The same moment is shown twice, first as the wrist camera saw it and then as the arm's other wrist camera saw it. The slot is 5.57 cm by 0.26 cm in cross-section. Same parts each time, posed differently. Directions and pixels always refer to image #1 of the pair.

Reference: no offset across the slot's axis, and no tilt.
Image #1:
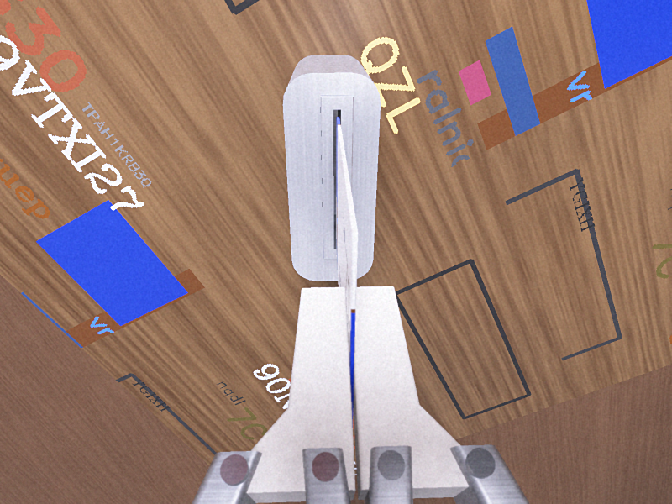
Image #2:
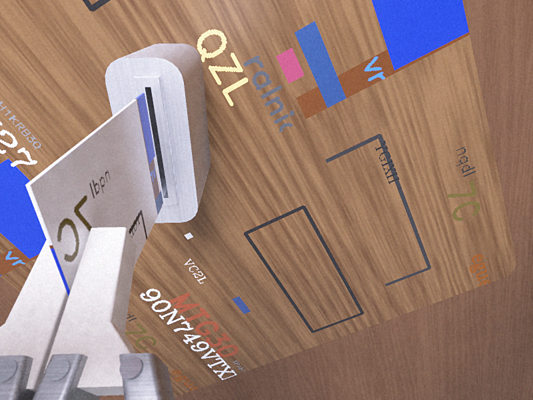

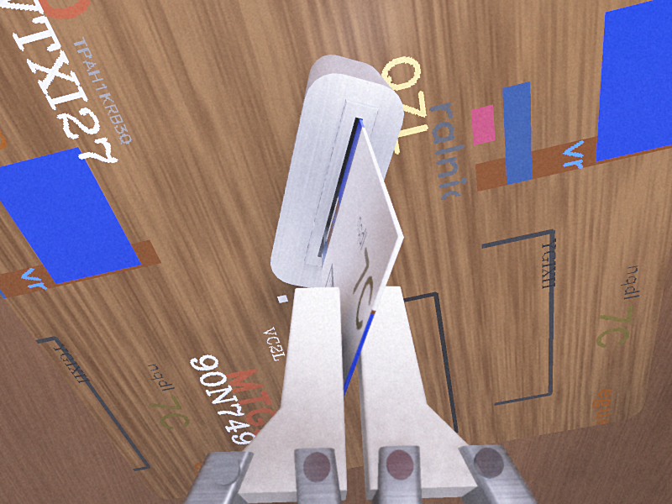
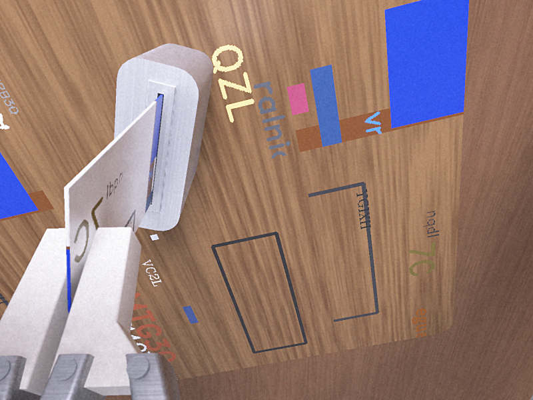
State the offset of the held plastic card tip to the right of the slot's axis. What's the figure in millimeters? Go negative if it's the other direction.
0.7
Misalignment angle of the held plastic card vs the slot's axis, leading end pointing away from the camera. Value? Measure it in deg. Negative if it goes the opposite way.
0
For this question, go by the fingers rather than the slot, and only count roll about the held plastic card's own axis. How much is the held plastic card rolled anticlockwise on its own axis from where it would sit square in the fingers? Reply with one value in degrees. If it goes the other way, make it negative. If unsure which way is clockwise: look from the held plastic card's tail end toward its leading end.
-15
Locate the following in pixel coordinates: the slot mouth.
[338, 193]
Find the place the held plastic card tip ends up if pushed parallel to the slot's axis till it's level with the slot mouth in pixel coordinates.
[340, 192]
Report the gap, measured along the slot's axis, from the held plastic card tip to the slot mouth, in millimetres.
0.1

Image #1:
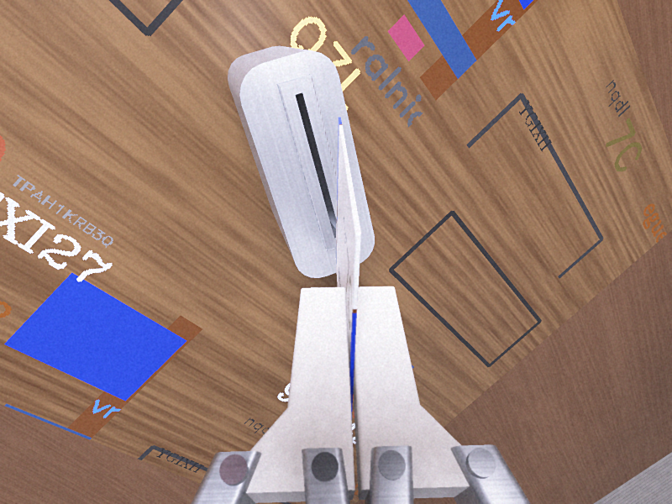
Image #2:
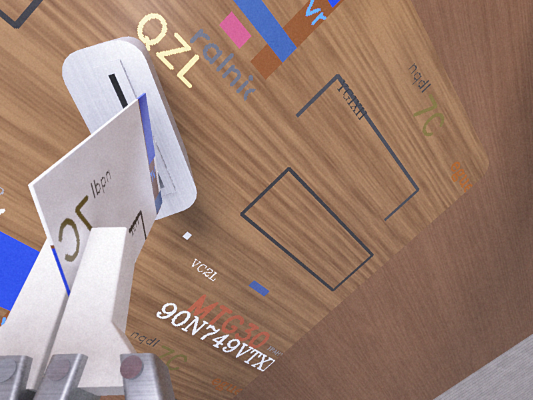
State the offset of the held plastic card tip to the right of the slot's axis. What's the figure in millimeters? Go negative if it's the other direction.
5.7
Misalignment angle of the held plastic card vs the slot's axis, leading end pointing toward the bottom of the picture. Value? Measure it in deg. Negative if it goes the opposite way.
-3
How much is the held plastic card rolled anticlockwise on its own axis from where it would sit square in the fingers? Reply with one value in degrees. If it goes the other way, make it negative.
-1
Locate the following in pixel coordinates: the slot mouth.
[319, 171]
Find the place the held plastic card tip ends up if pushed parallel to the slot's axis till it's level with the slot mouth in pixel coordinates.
[334, 188]
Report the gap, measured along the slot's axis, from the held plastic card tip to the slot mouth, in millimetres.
4.1

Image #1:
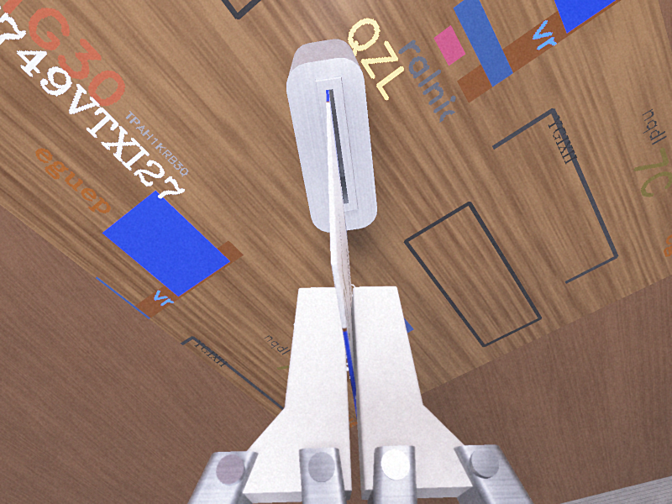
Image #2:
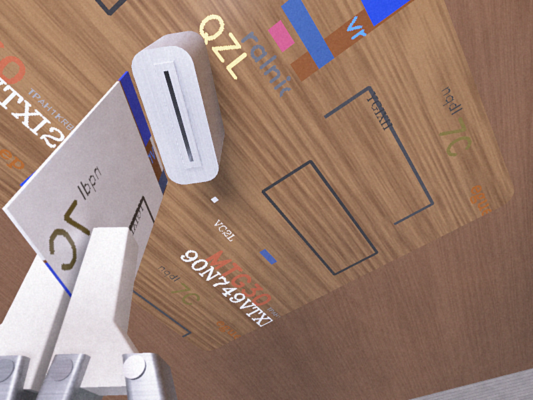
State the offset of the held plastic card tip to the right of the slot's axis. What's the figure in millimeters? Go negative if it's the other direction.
-1.2
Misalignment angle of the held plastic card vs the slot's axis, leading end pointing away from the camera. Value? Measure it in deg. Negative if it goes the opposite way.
-5
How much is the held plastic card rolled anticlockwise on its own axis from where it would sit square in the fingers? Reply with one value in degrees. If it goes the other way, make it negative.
7
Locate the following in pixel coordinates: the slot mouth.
[338, 150]
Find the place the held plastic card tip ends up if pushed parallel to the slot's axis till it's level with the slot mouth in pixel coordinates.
[332, 123]
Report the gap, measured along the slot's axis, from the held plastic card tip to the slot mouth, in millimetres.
52.2

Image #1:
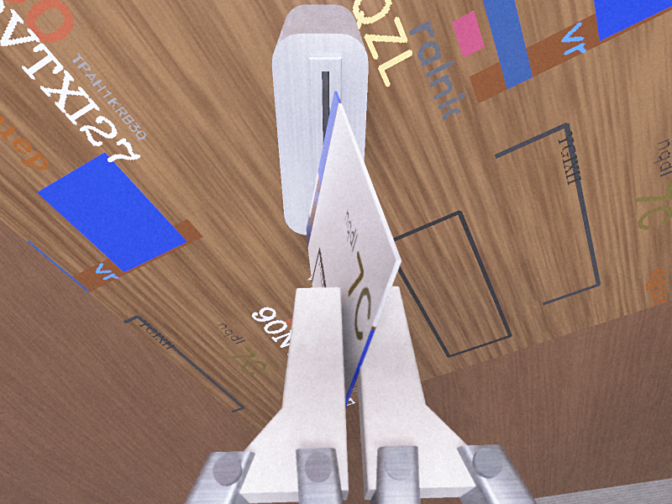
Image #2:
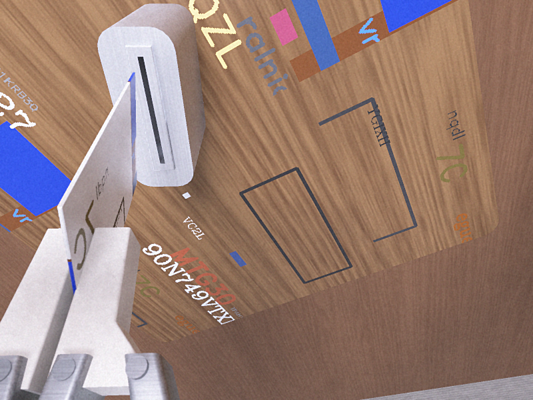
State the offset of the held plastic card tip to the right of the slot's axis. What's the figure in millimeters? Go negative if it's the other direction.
-2.5
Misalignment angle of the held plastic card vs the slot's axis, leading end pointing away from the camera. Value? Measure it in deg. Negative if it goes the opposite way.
0
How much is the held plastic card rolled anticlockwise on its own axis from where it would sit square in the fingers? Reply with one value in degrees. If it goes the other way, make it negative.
-12
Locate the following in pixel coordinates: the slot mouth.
[326, 145]
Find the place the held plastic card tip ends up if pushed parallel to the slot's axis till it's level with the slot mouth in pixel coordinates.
[319, 142]
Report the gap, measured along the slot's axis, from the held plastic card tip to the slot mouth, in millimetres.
21.3
